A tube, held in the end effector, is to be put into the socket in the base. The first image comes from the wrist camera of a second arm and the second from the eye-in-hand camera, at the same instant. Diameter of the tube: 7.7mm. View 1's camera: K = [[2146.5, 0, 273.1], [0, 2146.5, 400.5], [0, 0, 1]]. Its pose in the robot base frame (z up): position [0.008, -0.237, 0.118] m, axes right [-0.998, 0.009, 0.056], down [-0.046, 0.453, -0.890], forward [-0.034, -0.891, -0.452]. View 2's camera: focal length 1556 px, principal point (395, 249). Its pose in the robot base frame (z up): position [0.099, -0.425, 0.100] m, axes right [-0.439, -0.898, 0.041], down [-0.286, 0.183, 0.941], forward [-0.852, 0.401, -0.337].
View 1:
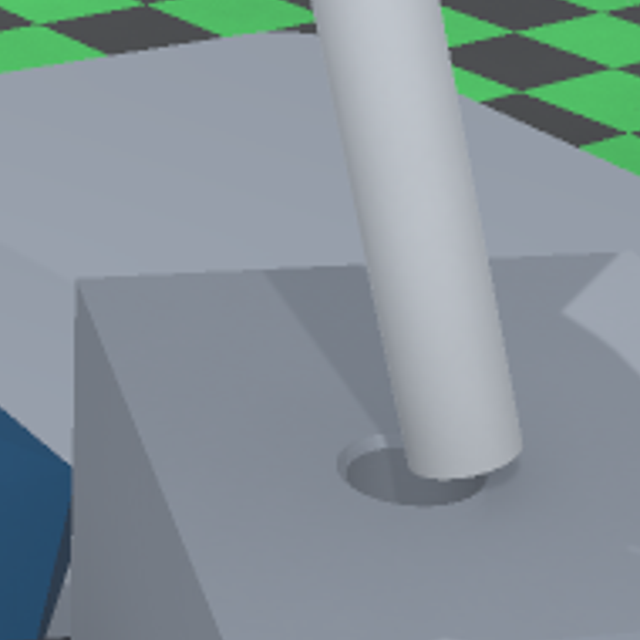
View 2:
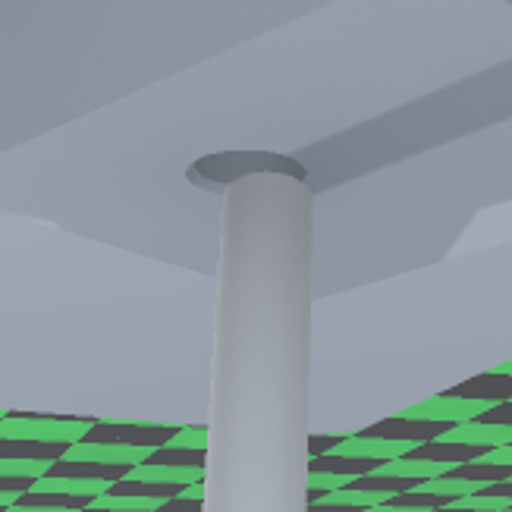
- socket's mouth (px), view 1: (411, 468)
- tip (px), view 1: (465, 453)
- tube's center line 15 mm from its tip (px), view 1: (423, 242)
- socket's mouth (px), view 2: (246, 173)
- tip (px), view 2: (268, 200)
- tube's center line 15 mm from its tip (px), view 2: (261, 347)
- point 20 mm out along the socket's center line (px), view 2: (248, 404)
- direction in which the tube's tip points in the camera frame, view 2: [-0.01, -0.81, 0.59]
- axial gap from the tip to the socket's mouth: 1.2 mm
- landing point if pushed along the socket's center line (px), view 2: (268, 186)
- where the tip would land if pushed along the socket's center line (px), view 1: (463, 470)
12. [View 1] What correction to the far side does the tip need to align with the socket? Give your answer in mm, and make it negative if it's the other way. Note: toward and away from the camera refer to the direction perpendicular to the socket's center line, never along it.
-0.5
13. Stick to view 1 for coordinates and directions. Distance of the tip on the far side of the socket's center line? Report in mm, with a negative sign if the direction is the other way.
0.5
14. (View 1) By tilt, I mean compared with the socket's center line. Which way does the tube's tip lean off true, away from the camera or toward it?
Toward
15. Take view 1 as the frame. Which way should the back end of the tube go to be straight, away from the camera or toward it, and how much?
Toward the camera, 4 degrees.
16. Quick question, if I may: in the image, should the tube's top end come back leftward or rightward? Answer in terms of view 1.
It should come back 16° rightward.
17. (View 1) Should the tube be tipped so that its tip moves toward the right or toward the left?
Its tip should move toward the left.
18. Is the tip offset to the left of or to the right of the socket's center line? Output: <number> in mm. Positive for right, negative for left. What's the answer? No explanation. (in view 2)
1.9
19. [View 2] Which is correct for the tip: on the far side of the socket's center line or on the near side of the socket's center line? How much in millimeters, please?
2.9 mm to the far side
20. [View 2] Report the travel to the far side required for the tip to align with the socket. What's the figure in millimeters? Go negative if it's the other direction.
-2.9
